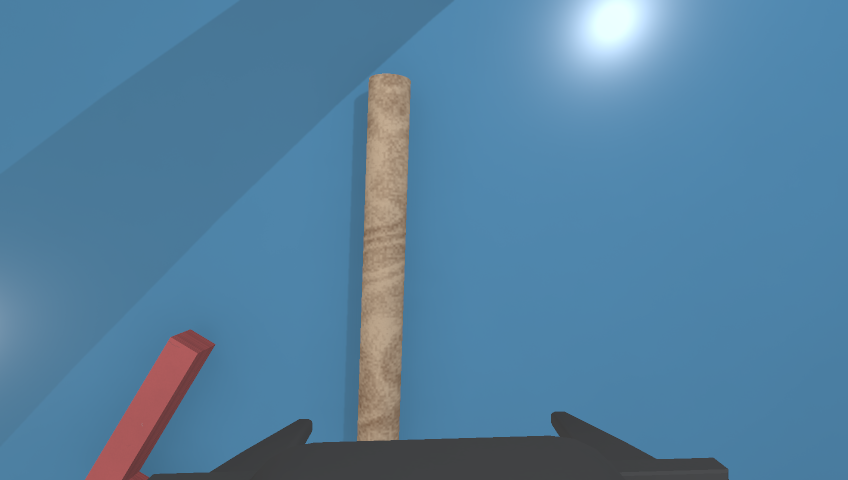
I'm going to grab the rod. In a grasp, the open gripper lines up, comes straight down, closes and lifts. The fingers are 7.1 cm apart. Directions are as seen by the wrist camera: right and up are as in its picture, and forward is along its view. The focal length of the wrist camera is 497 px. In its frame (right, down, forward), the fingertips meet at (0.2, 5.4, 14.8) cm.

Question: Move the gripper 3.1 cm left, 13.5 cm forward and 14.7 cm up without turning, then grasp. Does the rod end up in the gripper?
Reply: No.
